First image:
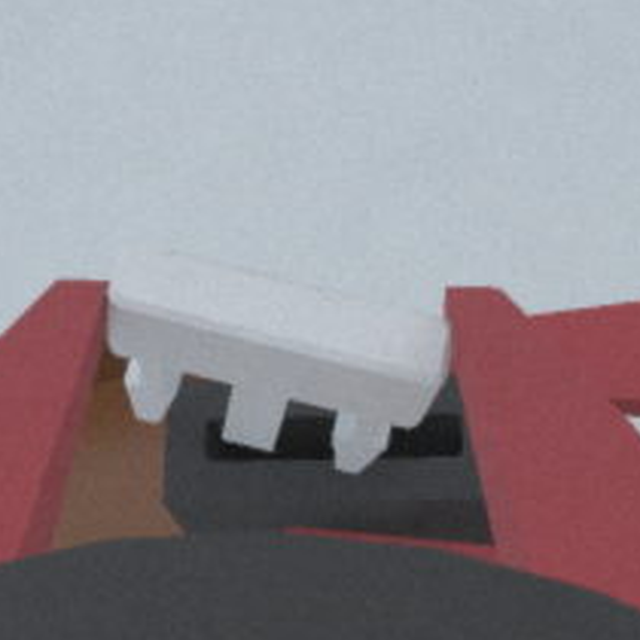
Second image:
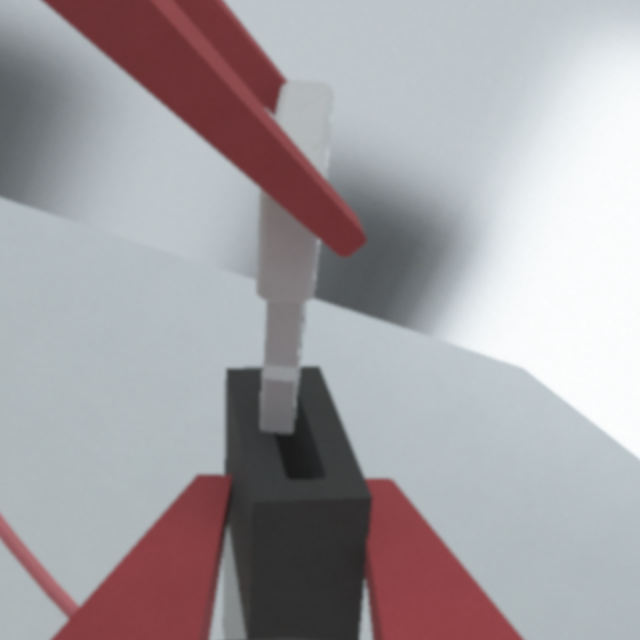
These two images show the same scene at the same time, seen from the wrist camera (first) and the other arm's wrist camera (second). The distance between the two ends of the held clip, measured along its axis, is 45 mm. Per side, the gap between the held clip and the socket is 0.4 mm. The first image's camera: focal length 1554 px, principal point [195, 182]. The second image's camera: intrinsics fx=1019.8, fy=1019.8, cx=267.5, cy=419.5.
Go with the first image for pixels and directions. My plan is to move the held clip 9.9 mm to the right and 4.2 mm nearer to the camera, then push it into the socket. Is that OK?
Not yet. Swing the held clip's rear end 12 degrees to the left and 6 degrees further from the camera, pivoting on its leading end. Turn it 12 degrees anticlockwise, as seen from its rear end. Then make that move, and guide it straight in.
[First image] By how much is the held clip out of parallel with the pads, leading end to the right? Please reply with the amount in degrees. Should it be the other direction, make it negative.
-5
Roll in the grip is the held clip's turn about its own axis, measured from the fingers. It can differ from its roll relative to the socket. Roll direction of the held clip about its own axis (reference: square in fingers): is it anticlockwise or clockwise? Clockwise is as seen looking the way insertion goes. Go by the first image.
Clockwise
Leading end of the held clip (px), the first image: [250, 427]
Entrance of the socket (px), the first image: [332, 437]
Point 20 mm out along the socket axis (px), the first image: [315, 389]
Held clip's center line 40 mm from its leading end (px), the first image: [277, 324]
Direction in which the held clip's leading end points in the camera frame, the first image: [-0.05, 0.44, 0.90]
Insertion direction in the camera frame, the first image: [0.18, 0.45, 0.87]
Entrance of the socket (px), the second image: [290, 425]
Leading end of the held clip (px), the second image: [284, 373]
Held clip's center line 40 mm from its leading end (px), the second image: [298, 162]
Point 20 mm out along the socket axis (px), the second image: [295, 313]
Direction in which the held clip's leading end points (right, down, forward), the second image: [-0.04, 0.76, 0.65]
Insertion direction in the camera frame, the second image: [-0.03, 0.89, 0.46]
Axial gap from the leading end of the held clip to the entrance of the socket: 4.6 mm
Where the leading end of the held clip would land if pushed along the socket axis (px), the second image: [283, 397]
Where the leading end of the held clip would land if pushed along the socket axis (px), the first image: [255, 437]
